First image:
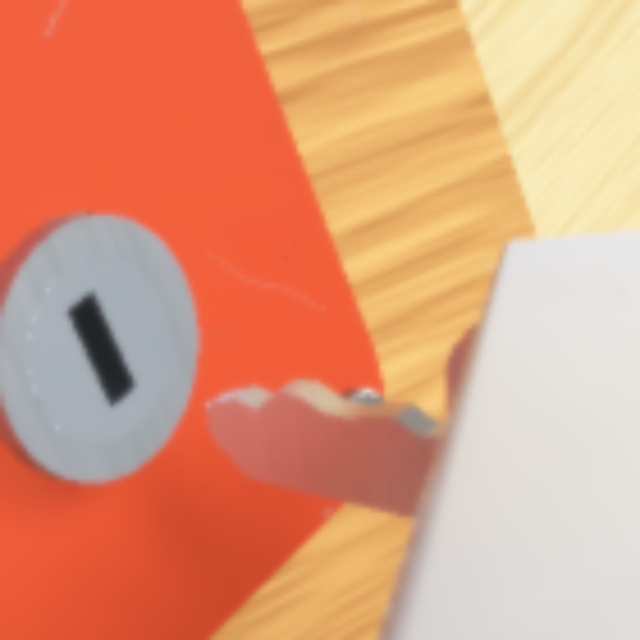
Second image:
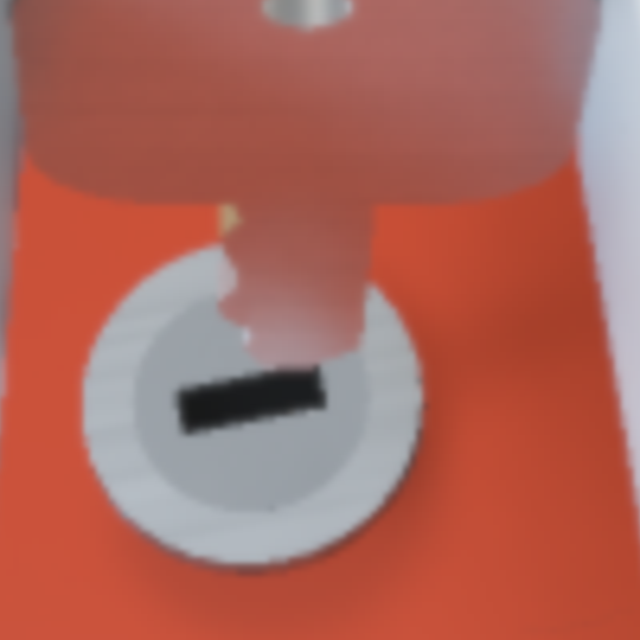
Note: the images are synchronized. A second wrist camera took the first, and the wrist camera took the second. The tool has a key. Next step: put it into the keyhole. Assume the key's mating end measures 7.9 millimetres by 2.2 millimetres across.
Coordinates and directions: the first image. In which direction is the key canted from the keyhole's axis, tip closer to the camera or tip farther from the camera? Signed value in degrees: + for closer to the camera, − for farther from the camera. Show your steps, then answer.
If it were straight, the key would be seen about 45° from end-on
It's seen about 50° from end-on
Its rear end leans 50 - 45 = 5° farther from the camera, so its tip points closer to the camera
So: 5
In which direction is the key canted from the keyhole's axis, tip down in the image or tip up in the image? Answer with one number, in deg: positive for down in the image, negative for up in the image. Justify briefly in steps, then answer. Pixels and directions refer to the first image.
Tip at (217, 414)
10 mm back along its center line: (326, 440)
If it were straight, that would be at (321, 428)
The difference has a component of 10.7 px down in the image
At about 14.53 px/mm, that's 10.7 / 14.53 = 0.7 mm
Its rear end leans asin(0.7 / 10) = 4° that way, so its tip points up in the image
So: -4
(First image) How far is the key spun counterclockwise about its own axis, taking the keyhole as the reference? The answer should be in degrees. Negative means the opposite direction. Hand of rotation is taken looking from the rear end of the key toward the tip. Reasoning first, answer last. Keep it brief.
Across its tip, its midline runs from (214, 399) to (220, 429)
Matched to the keyhole, that would run from (212, 401) to (222, 428)
So it's rolled about 10° clockwise
So: -10
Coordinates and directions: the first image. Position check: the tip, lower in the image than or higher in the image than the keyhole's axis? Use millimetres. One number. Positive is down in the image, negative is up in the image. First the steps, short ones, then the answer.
Tip at (217, 414), keyhole at (101, 349)
Gap along the axis ≈ 12.7 mm
Pushed straight in, it lands at (94, 398)
Its miss has a component of 48.9 px down in the image
Scale that way ≈ 13.53 px/mm
Offset = 48.9 / 13.53 = 3.6 mm
So: 3.6
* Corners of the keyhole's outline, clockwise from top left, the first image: (66, 311), (92, 289), (136, 386), (110, 408)
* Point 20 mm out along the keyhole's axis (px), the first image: (300, 373)
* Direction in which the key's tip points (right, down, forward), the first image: [-0.83, -0.20, 0.52]
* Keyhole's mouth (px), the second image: (251, 398)
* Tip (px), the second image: (287, 349)
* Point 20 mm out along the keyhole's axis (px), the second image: (218, 269)
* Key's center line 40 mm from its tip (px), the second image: (304, 9)
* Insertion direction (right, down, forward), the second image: [0.10, 0.44, 0.89]
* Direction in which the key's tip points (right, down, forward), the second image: [0.00, 0.46, 0.89]
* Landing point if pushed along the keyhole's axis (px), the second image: (304, 427)
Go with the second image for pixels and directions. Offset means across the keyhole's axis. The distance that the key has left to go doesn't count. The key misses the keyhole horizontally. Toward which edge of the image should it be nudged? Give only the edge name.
left
